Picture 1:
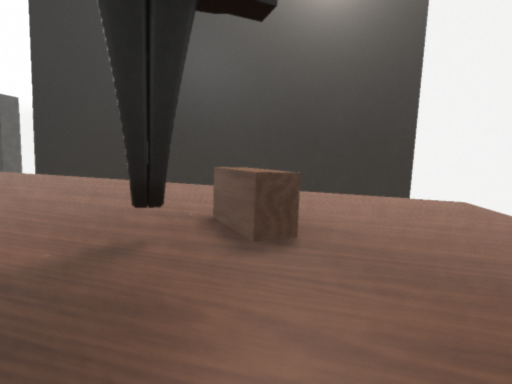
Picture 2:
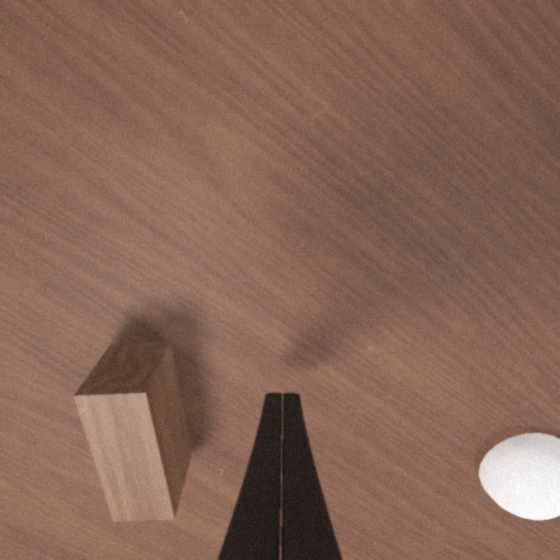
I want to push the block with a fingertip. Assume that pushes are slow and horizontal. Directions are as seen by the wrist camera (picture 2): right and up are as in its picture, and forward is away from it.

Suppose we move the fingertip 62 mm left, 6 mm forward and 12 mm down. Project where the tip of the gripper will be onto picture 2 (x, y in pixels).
[127, 424]

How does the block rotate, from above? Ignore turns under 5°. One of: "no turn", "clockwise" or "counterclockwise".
counterclockwise

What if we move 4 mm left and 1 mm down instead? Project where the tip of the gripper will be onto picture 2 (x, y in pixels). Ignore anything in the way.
[272, 400]
